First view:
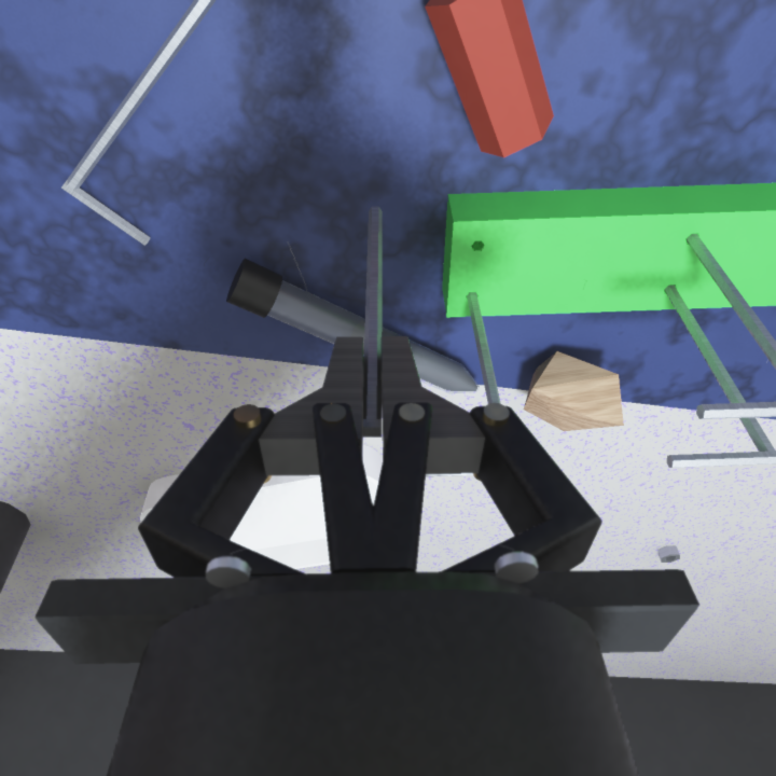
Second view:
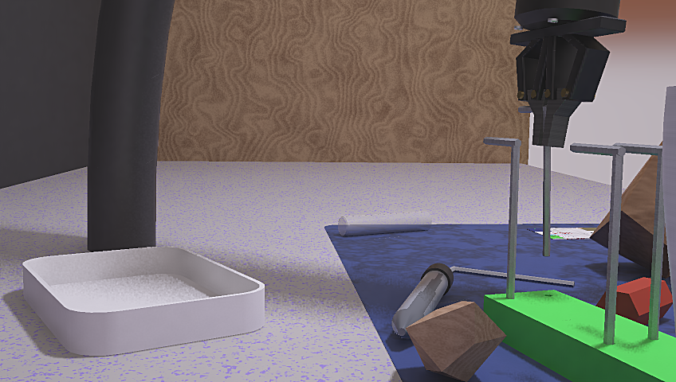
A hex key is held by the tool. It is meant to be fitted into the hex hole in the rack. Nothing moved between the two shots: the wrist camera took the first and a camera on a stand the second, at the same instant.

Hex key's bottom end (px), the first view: x=375, y=211
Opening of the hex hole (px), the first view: x=477, y=246
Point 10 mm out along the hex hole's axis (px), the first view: x=482, y=263
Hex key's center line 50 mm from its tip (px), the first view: x=373, y=327
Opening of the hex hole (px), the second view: x=547, y=295
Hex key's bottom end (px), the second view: x=546, y=256
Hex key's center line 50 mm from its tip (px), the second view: x=546, y=163
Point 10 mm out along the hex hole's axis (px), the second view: x=548, y=275
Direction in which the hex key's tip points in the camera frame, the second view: [0.02, 1.00, 0.09]
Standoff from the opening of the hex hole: 12 mm
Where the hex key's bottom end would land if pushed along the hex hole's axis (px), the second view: x=545, y=277
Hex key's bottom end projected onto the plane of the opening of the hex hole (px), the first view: x=374, y=190
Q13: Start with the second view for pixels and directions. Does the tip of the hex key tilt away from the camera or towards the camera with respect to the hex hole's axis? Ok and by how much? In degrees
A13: 0°
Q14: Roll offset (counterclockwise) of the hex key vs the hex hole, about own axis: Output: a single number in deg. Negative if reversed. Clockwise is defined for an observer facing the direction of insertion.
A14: -2
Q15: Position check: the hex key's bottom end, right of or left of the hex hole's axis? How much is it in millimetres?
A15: Left, 2 mm
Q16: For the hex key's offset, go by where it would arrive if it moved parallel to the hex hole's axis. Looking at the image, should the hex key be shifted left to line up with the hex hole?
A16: No
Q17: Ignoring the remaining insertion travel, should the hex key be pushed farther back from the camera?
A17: No.
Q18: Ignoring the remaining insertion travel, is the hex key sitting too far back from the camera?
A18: Yes.
